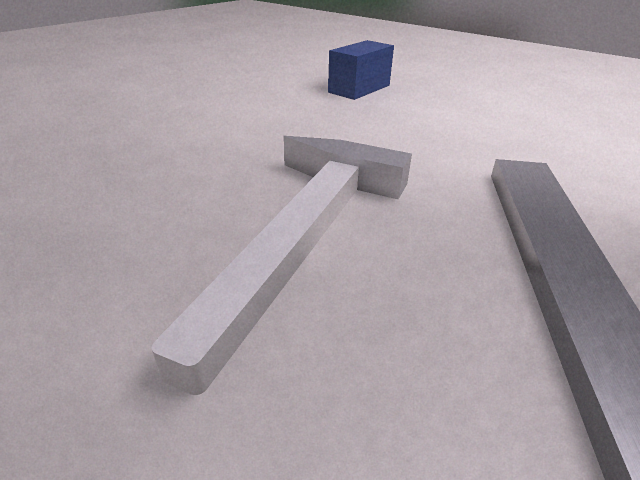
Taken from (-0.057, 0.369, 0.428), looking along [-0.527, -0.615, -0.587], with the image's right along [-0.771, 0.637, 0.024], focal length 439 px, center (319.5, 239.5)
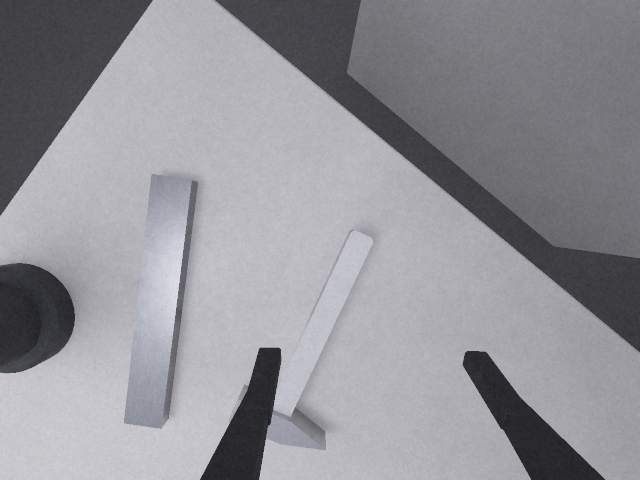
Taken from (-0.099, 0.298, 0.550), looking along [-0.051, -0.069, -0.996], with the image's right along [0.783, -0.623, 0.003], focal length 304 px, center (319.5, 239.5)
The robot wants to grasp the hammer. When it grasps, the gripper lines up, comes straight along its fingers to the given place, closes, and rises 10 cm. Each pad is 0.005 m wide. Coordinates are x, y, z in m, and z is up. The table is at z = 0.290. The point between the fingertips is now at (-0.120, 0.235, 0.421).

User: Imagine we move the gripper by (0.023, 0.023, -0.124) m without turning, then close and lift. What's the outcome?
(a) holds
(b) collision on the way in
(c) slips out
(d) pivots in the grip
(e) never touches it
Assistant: d
